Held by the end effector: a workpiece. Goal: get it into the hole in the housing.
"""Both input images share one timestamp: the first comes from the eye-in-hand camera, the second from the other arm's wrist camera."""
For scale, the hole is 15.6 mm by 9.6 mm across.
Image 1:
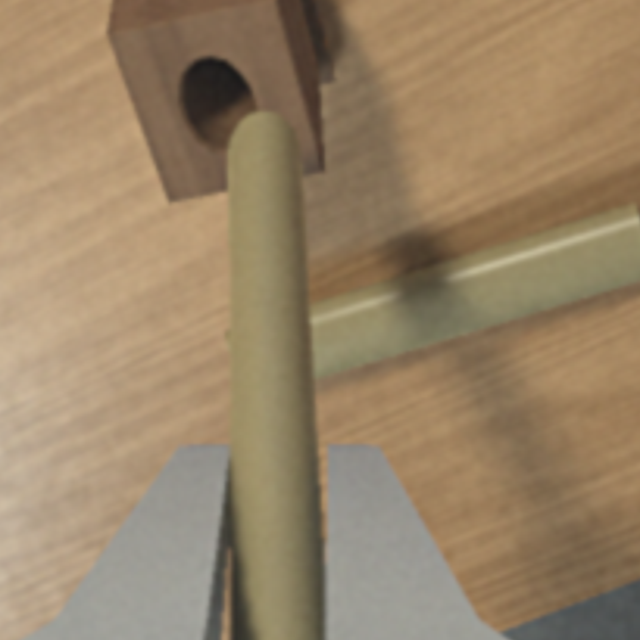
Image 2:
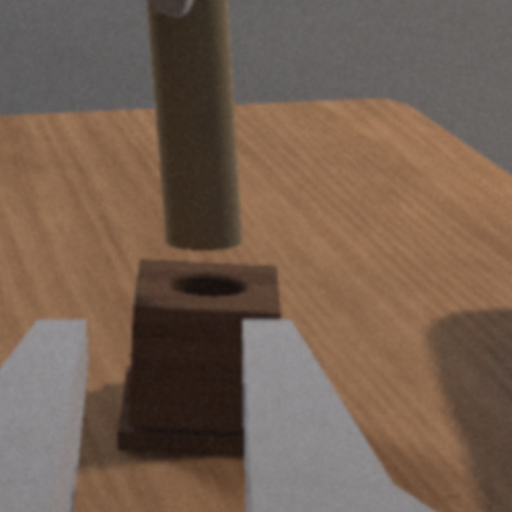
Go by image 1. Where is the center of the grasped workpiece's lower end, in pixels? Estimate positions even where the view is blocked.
[265, 156]
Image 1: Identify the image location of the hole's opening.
[220, 106]
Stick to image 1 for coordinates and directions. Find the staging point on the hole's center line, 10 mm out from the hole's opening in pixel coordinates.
[218, 149]
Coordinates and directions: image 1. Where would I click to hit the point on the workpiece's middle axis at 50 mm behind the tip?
[274, 478]
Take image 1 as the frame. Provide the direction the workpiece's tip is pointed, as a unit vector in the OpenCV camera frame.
[-0.05, -0.69, 0.73]
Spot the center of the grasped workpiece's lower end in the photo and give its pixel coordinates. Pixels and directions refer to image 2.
[203, 241]
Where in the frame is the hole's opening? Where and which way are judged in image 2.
[207, 284]
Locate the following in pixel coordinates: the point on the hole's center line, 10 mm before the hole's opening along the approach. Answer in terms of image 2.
[210, 238]
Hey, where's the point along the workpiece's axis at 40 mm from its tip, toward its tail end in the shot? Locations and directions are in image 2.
[189, 41]
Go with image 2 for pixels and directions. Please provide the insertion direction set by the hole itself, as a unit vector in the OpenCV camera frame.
[-0.05, 0.96, 0.28]
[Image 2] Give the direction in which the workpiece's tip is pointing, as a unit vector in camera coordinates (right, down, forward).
[0.06, 0.96, 0.27]
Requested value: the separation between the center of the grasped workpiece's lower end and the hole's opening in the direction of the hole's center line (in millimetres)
11.9 mm
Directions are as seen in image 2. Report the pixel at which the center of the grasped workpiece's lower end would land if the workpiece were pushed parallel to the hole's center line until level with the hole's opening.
[201, 297]
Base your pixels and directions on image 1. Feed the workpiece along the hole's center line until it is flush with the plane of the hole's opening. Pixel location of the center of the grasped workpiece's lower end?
[264, 105]
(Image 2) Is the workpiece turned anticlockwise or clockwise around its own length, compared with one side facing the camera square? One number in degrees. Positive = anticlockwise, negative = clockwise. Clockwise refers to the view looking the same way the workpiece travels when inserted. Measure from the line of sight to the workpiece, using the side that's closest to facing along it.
-15
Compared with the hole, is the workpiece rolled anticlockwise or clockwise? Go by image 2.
clockwise
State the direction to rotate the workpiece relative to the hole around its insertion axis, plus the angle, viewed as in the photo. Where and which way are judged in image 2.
counterclockwise, 13°
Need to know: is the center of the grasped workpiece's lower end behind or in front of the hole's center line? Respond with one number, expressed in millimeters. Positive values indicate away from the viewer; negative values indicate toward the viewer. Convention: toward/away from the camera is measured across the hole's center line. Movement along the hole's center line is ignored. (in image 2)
-5.9
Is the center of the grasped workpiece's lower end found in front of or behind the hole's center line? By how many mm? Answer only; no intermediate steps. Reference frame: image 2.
in front, 5.9 mm
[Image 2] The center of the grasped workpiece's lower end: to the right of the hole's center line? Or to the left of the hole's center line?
left
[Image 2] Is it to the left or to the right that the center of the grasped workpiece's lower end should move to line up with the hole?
right
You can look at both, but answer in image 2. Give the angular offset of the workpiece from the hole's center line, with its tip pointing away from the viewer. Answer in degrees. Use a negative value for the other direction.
0
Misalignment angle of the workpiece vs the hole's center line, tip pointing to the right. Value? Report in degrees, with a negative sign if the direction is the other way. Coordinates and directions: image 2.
7
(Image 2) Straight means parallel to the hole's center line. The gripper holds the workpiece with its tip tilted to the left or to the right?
The tip is tilted to the right.
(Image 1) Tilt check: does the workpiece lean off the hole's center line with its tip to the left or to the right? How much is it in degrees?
left, 1 degree
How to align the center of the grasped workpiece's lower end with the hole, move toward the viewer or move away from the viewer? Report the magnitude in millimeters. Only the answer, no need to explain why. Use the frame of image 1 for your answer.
away, 0.4 mm
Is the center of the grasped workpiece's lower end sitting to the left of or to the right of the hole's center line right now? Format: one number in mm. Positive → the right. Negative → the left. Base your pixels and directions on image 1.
6.0
